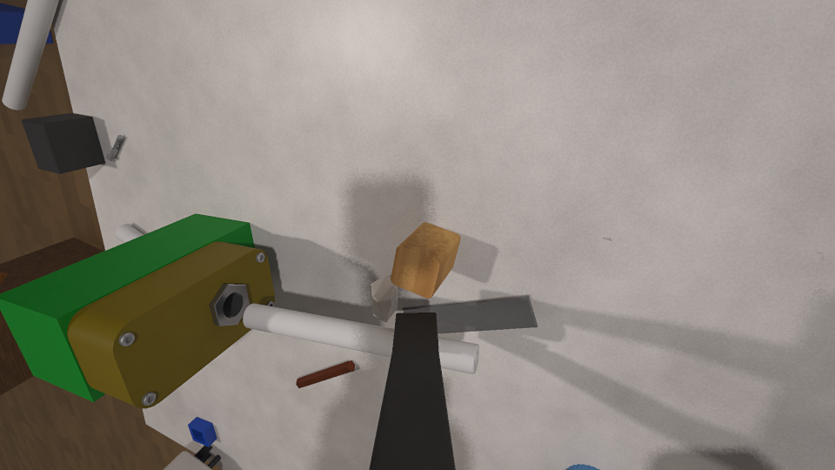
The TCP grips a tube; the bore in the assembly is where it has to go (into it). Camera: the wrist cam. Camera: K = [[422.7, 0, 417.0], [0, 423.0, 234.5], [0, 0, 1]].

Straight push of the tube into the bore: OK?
No. Tilt the tube's rear end 3° down in the image and 3° closer to the camera, pivoting on its tip. Shift the tube 2.5 mm up in the image and 3.1 mm closer to the camera. Then push it straight in.
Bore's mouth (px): [233, 305]
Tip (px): [251, 315]
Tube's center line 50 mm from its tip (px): [349, 334]
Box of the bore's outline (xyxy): [223, 292, 243, 317]
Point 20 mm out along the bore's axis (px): [267, 314]
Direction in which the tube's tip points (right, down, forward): [-0.95, -0.10, 0.30]
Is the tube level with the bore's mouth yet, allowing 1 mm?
No
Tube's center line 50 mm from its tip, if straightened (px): [345, 341]
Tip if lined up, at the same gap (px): [249, 309]
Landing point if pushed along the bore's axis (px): [236, 311]
